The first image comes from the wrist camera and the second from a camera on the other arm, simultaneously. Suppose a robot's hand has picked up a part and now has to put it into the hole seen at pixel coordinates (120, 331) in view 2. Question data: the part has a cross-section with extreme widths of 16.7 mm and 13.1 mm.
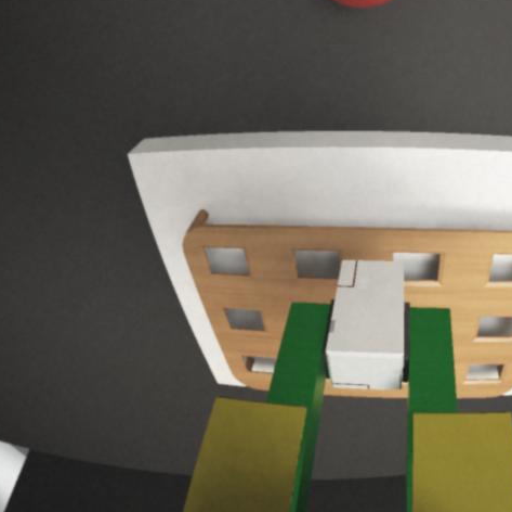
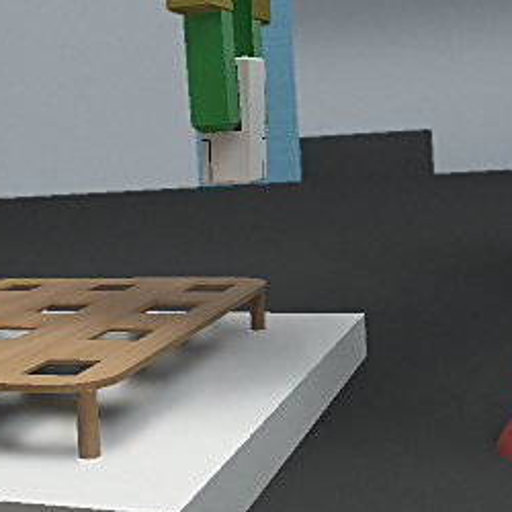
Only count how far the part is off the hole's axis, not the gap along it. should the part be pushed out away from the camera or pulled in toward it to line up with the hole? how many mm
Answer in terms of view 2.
pulled in toward the camera, 3.1 mm
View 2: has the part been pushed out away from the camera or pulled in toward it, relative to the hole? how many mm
pushed out away from the camera, 3.1 mm
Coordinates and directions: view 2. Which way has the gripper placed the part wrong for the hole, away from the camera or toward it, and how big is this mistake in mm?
Away from the camera, 3.1 mm.
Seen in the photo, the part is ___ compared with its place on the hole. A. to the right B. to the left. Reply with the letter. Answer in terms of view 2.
A
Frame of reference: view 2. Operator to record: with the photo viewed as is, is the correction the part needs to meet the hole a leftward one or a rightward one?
Leftward
